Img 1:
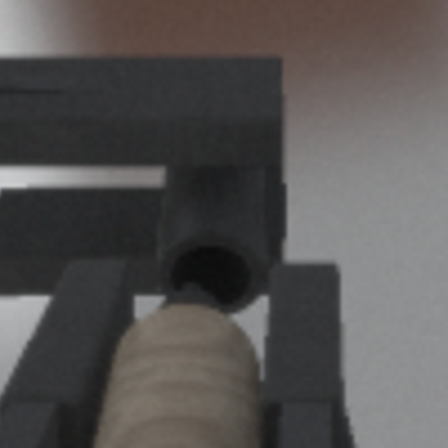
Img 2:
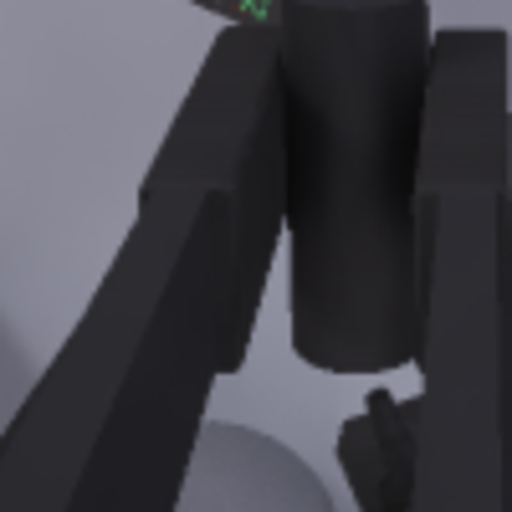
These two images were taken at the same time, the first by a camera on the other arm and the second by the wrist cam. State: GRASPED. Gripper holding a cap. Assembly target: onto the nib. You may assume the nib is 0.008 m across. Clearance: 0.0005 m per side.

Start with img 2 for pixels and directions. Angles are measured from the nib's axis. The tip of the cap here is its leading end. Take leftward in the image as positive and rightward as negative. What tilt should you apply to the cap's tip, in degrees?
-20°

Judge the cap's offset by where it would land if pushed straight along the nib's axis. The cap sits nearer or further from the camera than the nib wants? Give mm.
Further, 1.8 mm.
